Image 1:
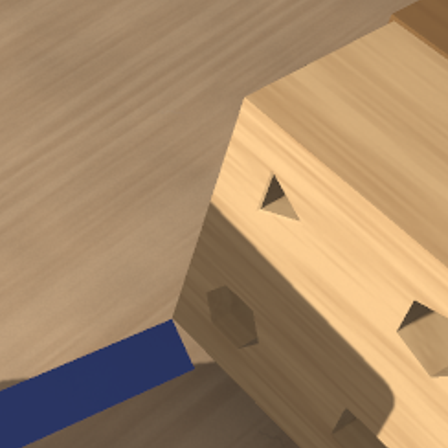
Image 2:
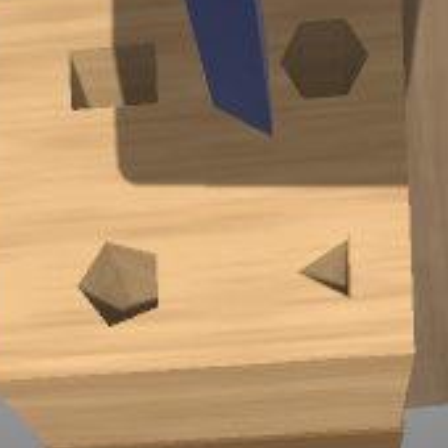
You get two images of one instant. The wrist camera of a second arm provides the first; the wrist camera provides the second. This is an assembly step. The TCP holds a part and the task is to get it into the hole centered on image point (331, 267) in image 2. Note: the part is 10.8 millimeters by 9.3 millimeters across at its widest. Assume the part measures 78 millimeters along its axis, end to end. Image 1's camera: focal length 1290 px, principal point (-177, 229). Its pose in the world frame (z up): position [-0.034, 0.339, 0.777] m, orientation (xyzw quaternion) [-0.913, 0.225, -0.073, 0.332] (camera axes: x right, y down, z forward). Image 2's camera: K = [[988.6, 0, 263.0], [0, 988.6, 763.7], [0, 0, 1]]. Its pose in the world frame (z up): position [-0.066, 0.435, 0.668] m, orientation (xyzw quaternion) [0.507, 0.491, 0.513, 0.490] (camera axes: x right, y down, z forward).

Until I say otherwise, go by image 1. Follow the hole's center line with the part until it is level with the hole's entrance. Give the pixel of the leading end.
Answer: (308, 268)
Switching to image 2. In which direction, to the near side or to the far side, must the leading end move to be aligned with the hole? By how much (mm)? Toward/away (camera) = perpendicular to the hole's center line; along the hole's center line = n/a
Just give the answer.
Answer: Near side, 9 mm
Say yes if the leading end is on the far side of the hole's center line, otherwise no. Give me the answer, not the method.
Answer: Yes
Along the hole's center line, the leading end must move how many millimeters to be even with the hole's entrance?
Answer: 37 mm
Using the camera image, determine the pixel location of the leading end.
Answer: (251, 102)
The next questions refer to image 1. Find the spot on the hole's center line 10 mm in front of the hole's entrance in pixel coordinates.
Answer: (241, 221)
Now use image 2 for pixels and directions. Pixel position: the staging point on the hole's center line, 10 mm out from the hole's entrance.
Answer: (331, 241)
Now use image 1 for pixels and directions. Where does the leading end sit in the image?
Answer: (173, 347)
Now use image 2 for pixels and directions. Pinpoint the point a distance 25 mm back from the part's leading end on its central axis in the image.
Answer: (238, 26)
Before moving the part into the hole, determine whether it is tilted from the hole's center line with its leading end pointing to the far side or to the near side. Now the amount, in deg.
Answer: Far side, 13°
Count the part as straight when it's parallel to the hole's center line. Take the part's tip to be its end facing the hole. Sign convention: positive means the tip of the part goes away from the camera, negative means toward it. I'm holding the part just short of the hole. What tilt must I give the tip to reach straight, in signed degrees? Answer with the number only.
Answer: -13
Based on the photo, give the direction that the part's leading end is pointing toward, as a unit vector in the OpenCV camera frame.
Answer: [0.06, -0.24, 0.97]
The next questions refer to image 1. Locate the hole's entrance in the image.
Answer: (276, 202)
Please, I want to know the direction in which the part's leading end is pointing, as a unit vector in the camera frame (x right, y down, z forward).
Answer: [0.83, -0.26, 0.49]
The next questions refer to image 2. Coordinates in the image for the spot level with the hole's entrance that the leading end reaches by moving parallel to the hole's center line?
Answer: (266, 226)
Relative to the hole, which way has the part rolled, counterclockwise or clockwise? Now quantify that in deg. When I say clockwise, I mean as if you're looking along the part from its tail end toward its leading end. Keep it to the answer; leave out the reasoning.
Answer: Counterclockwise, 1°
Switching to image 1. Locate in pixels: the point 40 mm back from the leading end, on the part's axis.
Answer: (23, 413)
